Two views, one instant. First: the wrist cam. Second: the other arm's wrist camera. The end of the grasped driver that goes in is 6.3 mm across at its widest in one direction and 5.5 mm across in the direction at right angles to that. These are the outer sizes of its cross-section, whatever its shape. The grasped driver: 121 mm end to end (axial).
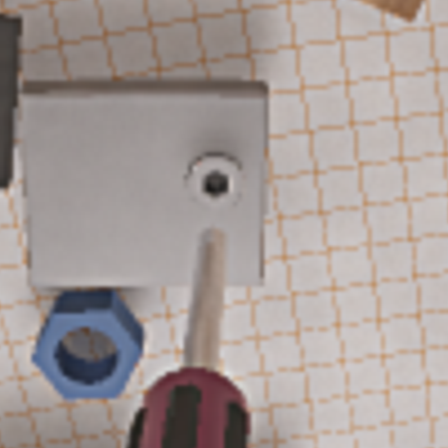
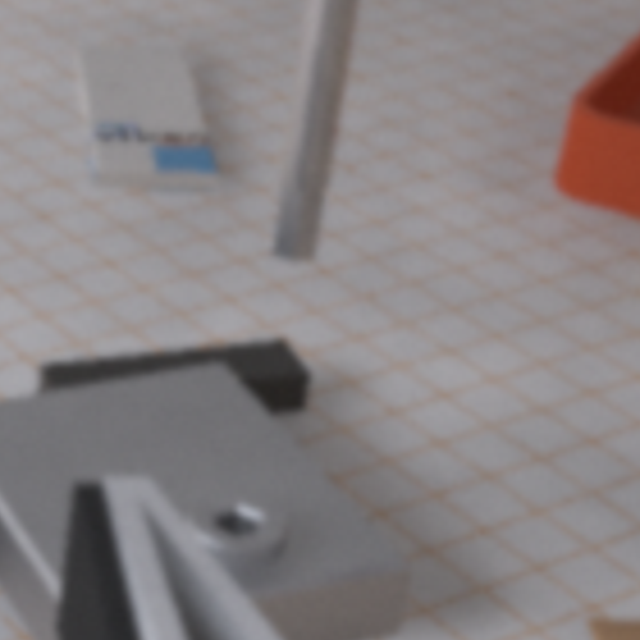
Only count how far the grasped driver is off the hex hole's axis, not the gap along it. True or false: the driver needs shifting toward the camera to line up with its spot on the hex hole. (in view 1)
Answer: False
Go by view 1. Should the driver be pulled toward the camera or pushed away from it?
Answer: pushed
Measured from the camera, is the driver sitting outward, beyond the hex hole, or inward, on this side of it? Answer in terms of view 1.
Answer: Inward
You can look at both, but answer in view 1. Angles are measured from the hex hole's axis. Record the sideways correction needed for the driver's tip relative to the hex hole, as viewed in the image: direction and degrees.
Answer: Left, 3°
